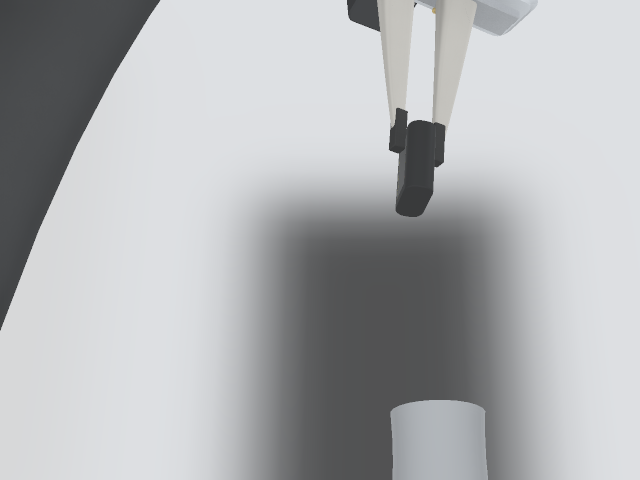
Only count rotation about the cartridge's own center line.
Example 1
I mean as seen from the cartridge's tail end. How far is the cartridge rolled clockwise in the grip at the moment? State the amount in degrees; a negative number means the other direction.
18
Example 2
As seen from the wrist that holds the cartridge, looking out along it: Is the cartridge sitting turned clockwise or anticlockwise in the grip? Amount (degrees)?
18° clockwise
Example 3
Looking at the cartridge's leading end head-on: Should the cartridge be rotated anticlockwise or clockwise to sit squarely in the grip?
Clockwise
